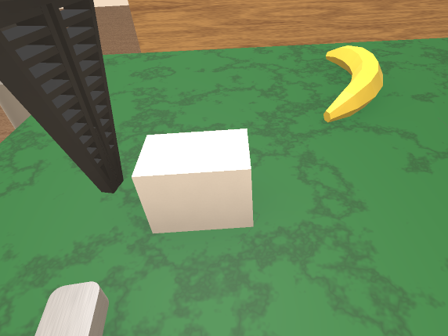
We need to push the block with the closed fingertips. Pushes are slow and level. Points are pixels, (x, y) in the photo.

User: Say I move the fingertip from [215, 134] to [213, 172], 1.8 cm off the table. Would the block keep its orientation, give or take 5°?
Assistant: No
